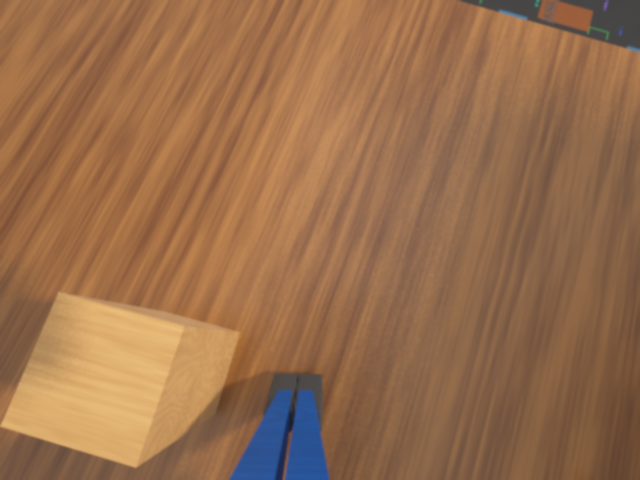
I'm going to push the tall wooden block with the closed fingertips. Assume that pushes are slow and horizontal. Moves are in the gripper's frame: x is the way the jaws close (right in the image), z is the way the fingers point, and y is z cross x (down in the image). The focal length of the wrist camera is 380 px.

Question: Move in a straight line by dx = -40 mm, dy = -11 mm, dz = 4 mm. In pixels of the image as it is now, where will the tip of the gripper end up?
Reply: (205, 351)

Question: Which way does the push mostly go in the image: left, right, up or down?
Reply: left

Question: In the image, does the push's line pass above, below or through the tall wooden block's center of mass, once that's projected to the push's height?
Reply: Above it

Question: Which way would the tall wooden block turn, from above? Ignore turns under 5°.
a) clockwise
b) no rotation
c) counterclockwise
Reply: c
